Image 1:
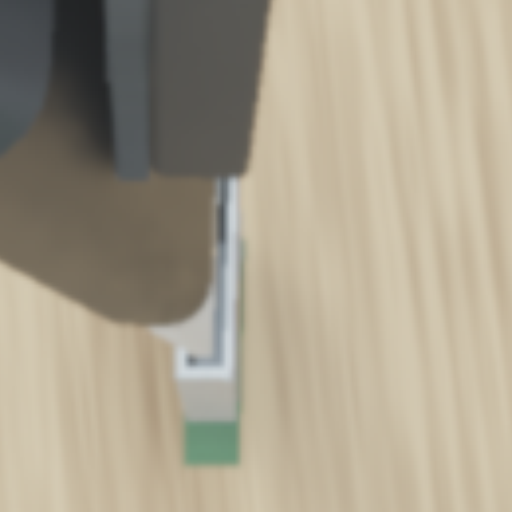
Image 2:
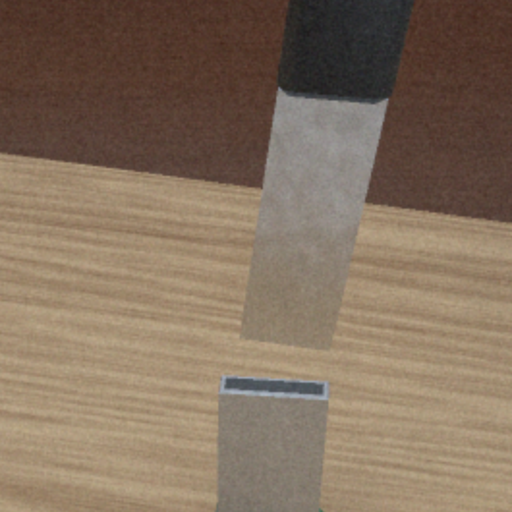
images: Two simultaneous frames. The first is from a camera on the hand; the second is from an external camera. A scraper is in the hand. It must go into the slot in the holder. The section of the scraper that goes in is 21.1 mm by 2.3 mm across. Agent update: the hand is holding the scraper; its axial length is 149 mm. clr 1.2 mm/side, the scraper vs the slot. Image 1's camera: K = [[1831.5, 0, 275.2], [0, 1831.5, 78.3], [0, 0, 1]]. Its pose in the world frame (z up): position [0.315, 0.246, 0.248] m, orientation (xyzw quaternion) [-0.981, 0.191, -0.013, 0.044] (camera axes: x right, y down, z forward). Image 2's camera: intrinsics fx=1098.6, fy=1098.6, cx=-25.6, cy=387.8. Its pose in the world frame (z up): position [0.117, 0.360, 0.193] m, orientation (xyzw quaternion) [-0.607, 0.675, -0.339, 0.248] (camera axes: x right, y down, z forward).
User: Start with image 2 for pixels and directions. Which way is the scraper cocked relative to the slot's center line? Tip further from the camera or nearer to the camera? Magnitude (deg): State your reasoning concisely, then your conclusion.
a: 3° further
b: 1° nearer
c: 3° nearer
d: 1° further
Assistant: Tip at (284, 343)
50 mm back along its center line: (320, 156)
If it were straight, that would be at (294, 150)
The difference has a component of 5.4 px nearer to the camera
At about 2.16 px/mm, that's 5.4 / 2.16 = 2.5 mm
Its tail end leans asin(2.5 / 50) = 3° that way, so its tip points further from the camera
=> a

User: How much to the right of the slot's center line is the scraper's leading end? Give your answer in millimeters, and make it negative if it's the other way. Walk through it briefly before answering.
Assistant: Tip at (284, 343), slot at (273, 386)
Gap along the axis ≈ 12.6 mm
Pushed straight in, it lands at (281, 385)
Its miss has a component of 8.1 px to the right
Scale that way ≈ 4.24 px/mm
Offset = 8.1 / 4.24 = 1.9 mm
=> +1.9

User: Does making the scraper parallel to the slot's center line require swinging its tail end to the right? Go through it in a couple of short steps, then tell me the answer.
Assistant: Tip at (284, 343)
50 mm back along its center line: (320, 156)
If it were straight, that would be at (294, 150)
The difference has a component of 25.5 px to the right
At about 4.99 px/mm, that's 25.5 / 4.99 = 5.1 mm
Its tail end leans asin(5.1 / 50) = 6° that way, so its tip points to the left
=> no

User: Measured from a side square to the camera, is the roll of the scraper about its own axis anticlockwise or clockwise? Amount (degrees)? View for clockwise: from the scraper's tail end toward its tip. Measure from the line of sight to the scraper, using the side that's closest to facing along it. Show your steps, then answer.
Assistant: Across its tip, its midline runs from (239, 337) to (329, 349)
Square to the camera, that would run from (240, 336) to (329, 351)
So it's rolled about 3° anticlockwise
=> 3° anticlockwise

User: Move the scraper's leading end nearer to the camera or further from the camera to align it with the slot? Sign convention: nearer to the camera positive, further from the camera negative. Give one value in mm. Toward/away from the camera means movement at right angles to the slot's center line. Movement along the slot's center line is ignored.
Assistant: +0.5
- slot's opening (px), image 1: (208, 270)
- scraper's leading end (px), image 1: (210, 265)
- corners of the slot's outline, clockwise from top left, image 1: (192, 176), (230, 177), (224, 368), (185, 367)
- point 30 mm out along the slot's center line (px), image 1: (202, 215)
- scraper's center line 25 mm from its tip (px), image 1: (192, 241)
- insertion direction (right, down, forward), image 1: [-0.01, 0.30, 0.95]
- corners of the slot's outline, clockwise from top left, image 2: (225, 377), (324, 383), (323, 395), (223, 388)
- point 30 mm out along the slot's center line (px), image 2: (278, 282)
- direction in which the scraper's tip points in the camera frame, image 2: [0.04, 0.75, 0.66]
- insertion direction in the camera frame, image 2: [0.12, 0.79, 0.60]
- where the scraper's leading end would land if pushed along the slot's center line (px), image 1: (212, 286)
